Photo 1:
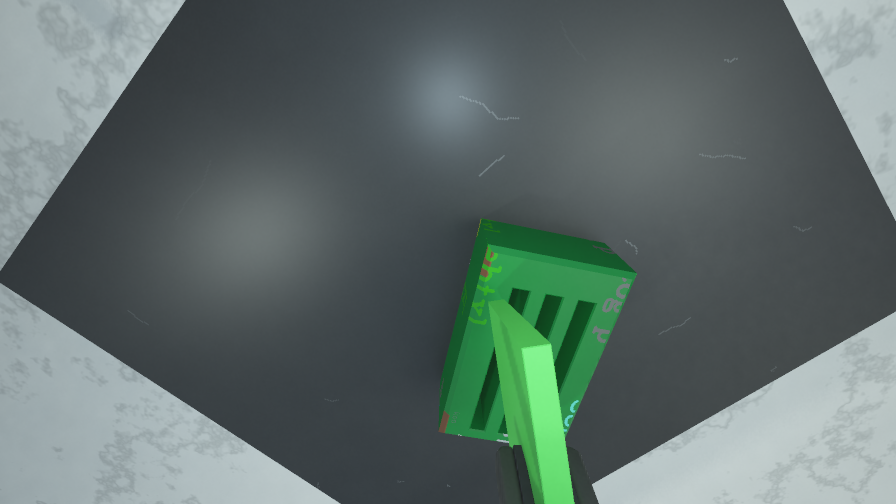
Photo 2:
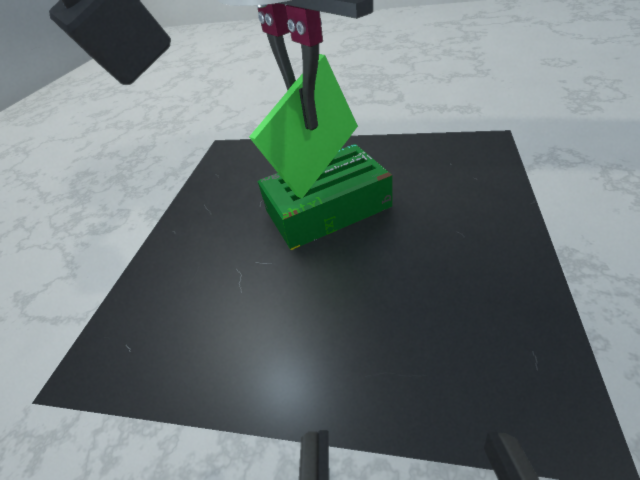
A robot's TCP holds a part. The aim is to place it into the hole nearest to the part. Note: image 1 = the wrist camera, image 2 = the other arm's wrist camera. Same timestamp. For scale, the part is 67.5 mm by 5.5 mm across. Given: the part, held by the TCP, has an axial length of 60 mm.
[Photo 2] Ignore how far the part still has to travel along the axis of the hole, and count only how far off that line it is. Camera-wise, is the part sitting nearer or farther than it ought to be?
farther
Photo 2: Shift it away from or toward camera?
Toward
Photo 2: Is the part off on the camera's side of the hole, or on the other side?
the other side
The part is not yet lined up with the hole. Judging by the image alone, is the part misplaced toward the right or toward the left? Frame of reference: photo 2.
Toward the left
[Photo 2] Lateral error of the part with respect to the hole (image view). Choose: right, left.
Left
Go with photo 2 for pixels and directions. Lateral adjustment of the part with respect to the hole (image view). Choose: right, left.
Right
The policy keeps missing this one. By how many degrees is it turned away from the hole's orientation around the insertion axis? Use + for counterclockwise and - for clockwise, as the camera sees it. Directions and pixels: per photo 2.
20.2°
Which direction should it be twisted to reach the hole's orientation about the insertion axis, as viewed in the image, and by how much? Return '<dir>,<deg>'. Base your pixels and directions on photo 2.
clockwise,20.2
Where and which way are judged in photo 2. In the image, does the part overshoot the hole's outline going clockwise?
No.
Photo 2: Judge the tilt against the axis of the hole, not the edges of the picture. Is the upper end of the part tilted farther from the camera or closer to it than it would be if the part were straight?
closer
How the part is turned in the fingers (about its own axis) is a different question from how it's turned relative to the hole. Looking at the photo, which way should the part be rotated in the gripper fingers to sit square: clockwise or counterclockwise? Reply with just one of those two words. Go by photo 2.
clockwise
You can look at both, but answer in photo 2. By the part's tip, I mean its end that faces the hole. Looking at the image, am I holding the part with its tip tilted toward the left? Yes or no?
No
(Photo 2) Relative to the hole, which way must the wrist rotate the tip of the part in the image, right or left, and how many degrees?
Left, 17.6 degrees
